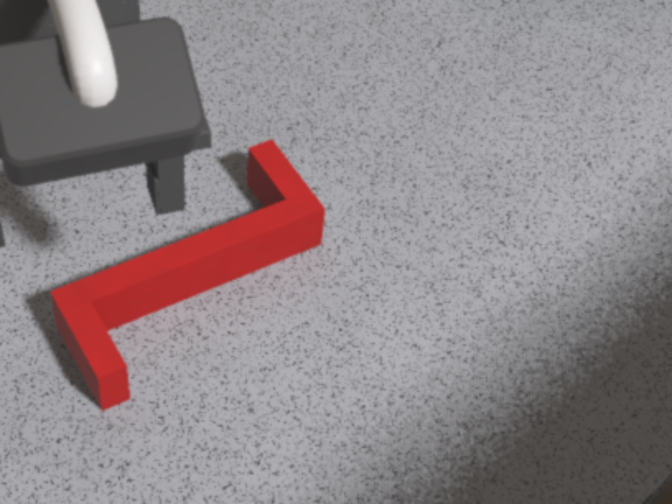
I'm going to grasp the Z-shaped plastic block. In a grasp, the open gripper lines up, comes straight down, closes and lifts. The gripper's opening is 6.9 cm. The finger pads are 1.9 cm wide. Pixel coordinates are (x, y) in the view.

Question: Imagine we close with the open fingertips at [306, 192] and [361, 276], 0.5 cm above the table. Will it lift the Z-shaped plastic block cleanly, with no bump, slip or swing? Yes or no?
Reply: No
